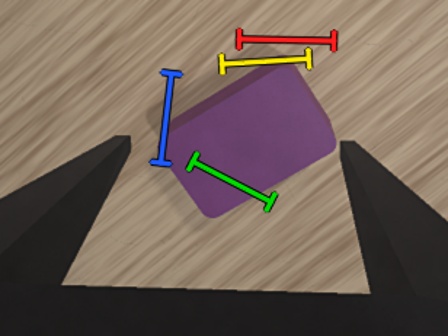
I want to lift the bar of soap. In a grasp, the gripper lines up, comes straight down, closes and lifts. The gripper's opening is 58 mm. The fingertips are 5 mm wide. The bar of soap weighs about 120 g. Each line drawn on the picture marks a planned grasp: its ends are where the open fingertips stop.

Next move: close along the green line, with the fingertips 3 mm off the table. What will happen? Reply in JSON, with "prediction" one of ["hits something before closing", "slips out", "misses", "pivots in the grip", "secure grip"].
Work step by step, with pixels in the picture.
Open fingertips: [192, 161] and [270, 201]
Way in: a finger hits the bar of soap at [180, 182].
Answer: {"prediction": "hits something before closing"}
